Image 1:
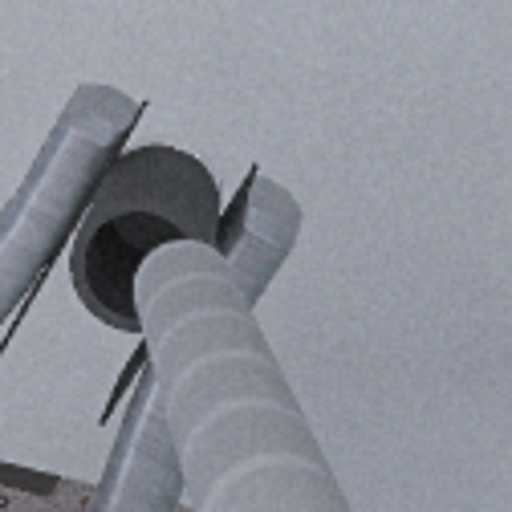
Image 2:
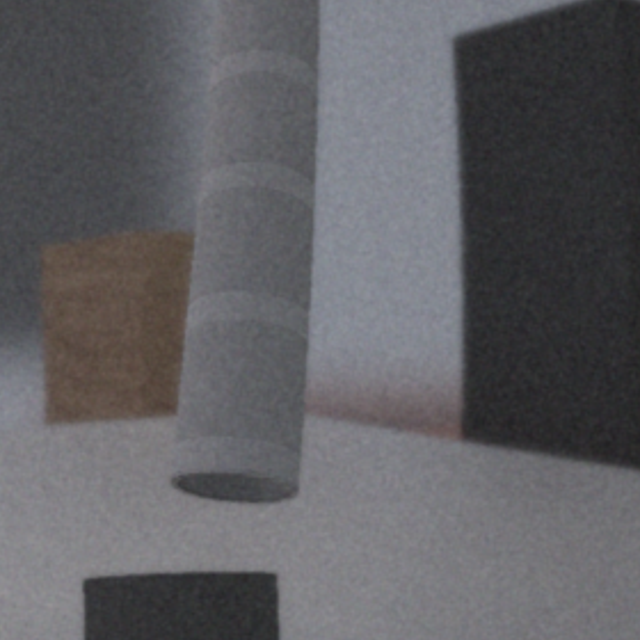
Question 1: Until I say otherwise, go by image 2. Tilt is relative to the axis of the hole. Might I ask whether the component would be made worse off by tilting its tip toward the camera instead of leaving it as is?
Yes
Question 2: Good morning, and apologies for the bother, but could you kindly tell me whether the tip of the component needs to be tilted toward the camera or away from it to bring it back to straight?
Away
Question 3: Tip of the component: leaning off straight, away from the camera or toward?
Toward
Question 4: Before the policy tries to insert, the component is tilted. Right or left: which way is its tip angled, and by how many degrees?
Left, 7 degrees
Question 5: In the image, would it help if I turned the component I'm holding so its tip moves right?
Yes
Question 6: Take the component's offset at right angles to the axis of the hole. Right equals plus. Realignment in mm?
-4.6 mm
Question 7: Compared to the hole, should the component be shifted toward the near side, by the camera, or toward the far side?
Toward the near side, 2.8 mm.
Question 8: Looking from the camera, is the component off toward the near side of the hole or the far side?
Far side
